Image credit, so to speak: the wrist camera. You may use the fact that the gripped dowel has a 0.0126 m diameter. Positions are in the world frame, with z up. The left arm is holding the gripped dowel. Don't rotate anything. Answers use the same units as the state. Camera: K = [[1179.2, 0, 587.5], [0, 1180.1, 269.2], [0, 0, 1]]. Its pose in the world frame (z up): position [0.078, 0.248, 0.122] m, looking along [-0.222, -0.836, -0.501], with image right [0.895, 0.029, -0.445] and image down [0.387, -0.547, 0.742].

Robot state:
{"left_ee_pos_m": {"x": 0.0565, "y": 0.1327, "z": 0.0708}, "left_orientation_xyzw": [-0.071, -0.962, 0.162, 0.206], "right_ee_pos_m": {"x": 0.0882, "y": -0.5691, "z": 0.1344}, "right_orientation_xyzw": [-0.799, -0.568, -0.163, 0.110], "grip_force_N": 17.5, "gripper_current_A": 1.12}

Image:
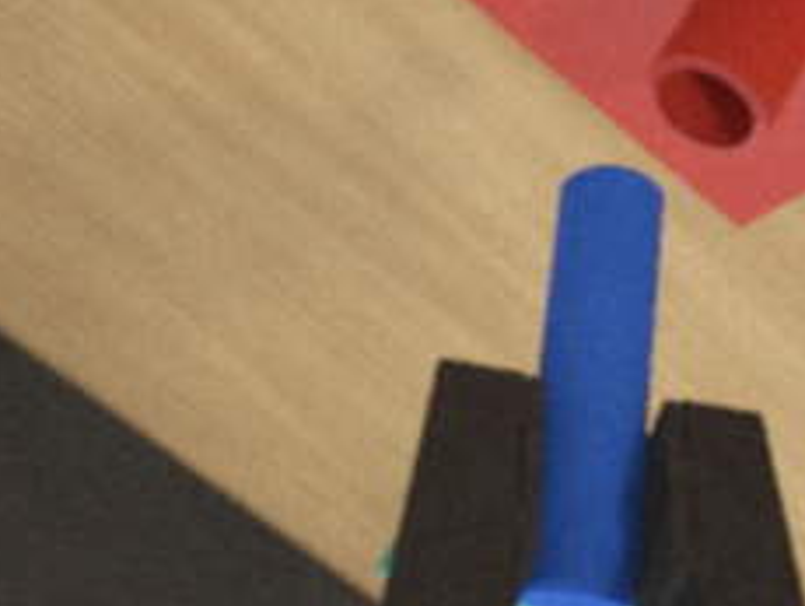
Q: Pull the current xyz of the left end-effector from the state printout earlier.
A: {"x": 0.0565, "y": 0.1327, "z": 0.0708}

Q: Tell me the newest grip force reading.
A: 17.5 N

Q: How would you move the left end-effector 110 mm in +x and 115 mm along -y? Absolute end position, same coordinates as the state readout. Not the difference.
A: {"x": 0.1665, "y": 0.0177, "z": 0.0708}

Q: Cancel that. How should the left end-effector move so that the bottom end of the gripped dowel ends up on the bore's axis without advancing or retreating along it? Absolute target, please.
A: {"x": 0.0624, "y": 0.1374, "z": 0.0708}
